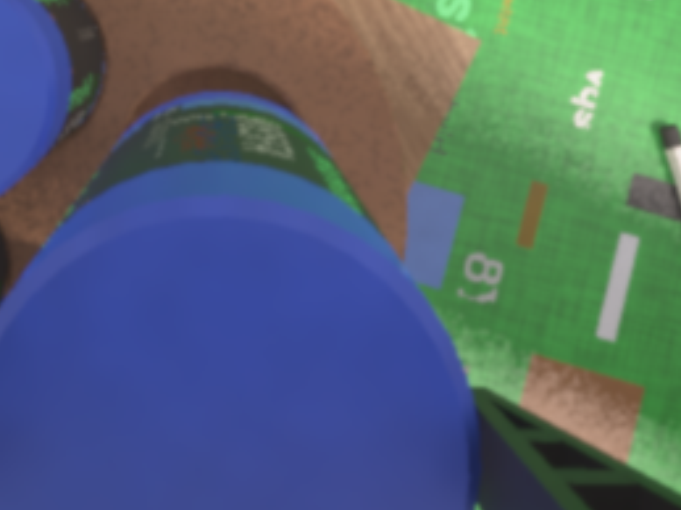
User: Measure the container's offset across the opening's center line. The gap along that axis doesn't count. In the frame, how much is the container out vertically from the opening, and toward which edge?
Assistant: 3 mm, toward the top edge
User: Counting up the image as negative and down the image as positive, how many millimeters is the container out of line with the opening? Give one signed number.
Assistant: -3 mm
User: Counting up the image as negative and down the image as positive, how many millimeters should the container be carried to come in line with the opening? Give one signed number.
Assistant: +3 mm
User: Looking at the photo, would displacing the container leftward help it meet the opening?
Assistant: Yes
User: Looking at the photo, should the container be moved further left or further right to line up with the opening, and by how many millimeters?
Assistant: Further left, 2 mm
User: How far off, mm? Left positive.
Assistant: -2 mm
